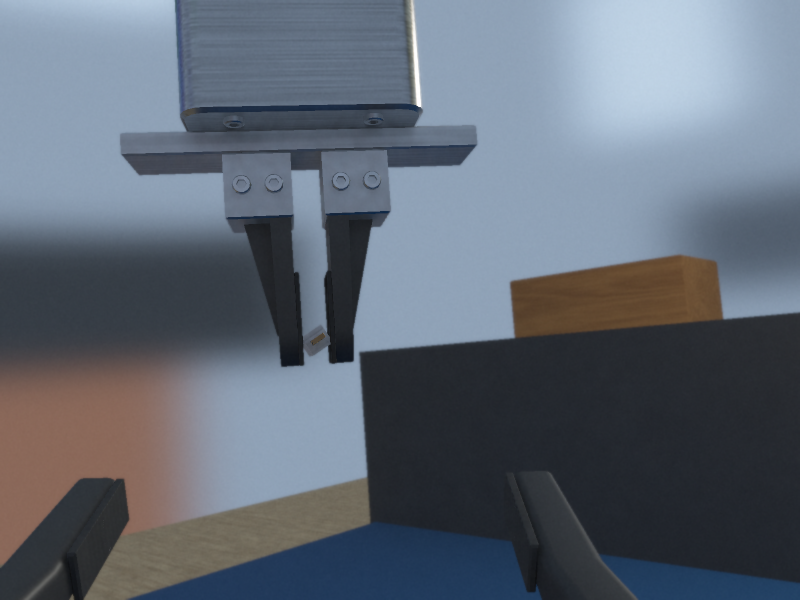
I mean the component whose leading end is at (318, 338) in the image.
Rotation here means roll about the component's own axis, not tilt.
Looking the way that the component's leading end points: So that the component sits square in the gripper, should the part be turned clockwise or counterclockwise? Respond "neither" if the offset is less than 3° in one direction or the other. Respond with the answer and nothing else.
counterclockwise
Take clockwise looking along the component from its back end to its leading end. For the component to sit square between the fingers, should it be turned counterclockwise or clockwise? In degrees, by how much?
31° counterclockwise
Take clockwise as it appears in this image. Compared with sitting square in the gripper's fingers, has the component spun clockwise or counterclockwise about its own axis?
counterclockwise
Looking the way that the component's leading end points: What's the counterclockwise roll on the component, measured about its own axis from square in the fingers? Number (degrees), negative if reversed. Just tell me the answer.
-31
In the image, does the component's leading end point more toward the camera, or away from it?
toward
